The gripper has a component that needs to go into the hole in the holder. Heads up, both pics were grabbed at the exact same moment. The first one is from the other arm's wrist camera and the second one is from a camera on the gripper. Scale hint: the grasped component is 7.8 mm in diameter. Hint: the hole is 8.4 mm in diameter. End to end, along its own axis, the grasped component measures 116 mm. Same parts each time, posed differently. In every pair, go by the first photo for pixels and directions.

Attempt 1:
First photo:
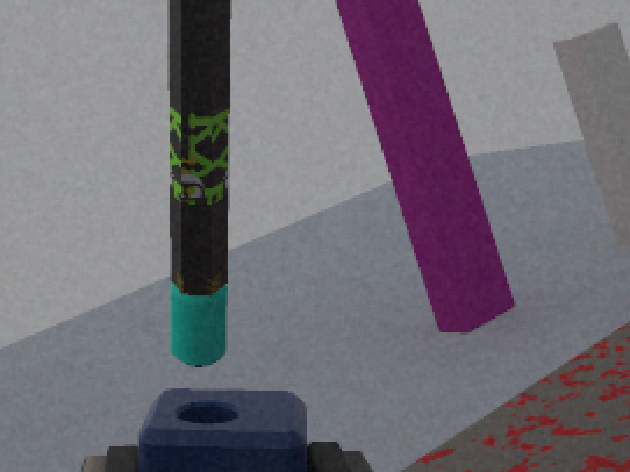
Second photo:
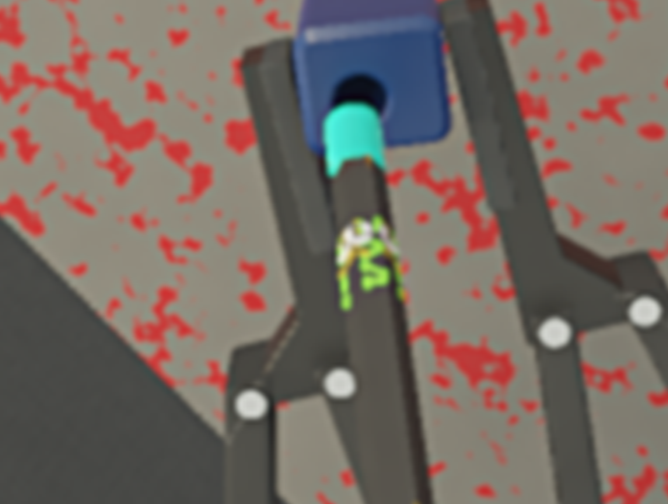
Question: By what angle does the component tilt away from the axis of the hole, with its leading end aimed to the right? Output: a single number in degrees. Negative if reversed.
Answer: -1
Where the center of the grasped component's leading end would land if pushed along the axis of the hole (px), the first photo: (199, 413)
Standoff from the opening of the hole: 8.2 mm

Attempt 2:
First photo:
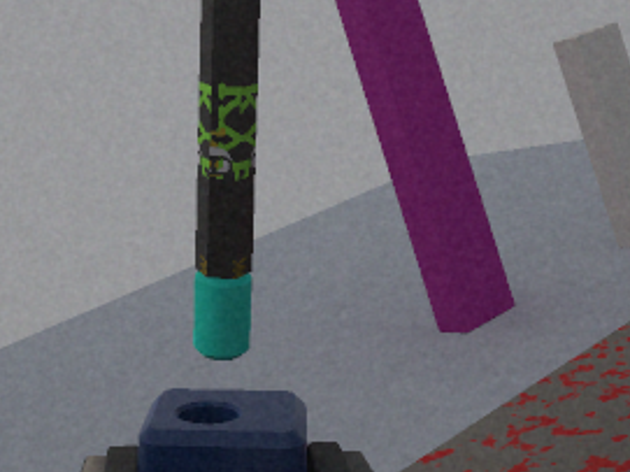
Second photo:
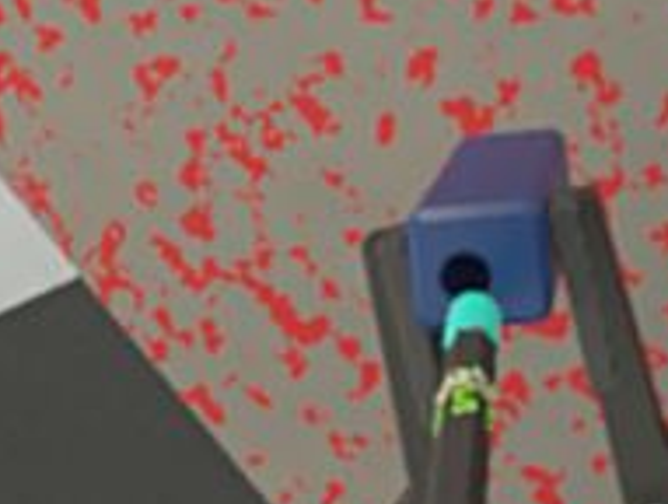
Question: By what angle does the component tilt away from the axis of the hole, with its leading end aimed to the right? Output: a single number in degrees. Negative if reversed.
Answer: -2
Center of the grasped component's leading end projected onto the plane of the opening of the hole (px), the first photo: (222, 420)
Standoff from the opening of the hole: 9.3 mm

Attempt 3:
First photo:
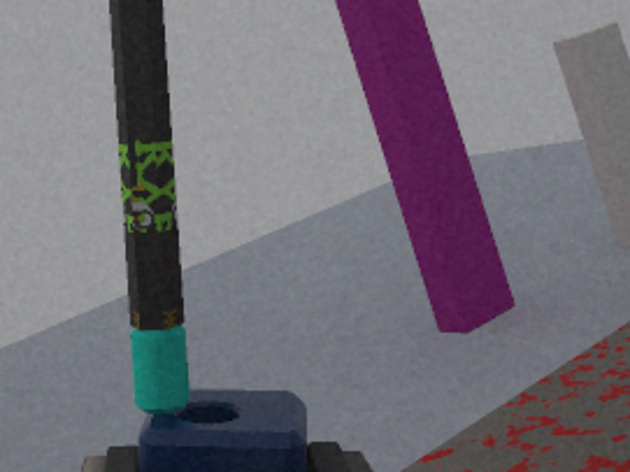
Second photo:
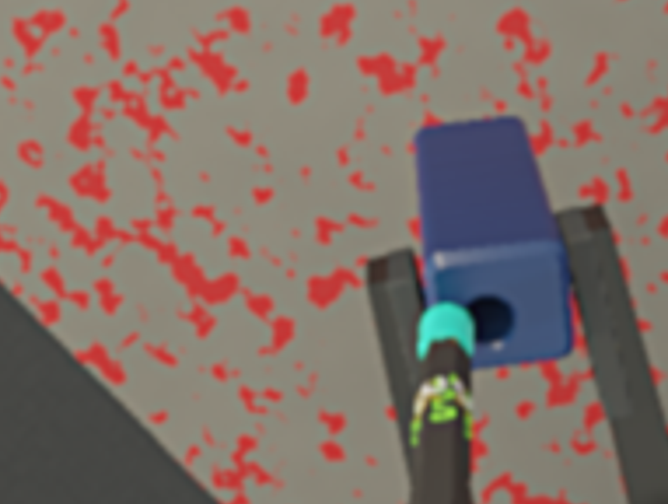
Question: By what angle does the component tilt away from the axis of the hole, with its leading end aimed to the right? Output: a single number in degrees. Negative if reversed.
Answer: 3
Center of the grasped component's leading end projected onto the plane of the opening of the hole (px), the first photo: (163, 410)
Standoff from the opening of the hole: 0.3 mm
